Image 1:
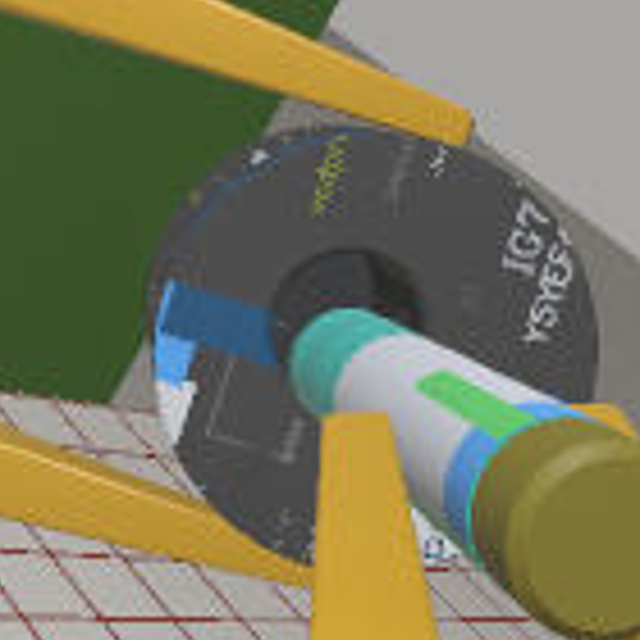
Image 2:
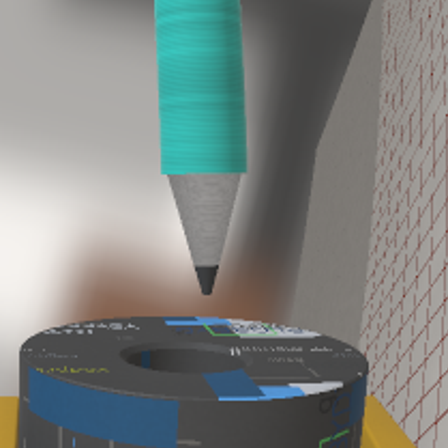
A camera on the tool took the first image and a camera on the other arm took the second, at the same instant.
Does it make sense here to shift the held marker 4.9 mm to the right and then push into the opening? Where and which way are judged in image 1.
Not yet. Swing the held marker's tail end 2.5 degrees to the left and 2.0 degrees toward the bottom of the picture, pivoting on its leading end. Then make that move, and guide it straight in.
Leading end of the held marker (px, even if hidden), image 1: [321, 348]
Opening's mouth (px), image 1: [349, 330]
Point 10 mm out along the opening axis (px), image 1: [360, 342]
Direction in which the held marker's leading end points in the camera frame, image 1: [-0.08, -0.03, 1.00]
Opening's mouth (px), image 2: [186, 356]
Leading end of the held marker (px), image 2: [206, 294]
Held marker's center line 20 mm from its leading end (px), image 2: [204, 163]
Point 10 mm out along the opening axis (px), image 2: [188, 294]
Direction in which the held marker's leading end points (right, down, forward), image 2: [0.04, 0.99, 0.12]
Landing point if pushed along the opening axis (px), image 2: [203, 363]
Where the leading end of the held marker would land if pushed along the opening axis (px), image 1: [311, 335]
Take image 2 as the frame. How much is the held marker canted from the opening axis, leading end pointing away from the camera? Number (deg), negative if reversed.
-1.3
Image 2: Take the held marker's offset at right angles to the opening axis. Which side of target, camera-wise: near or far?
Near.
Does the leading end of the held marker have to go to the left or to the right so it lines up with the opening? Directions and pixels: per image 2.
Left
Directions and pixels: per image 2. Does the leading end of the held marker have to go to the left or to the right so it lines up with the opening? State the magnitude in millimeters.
Left, 2.8 mm
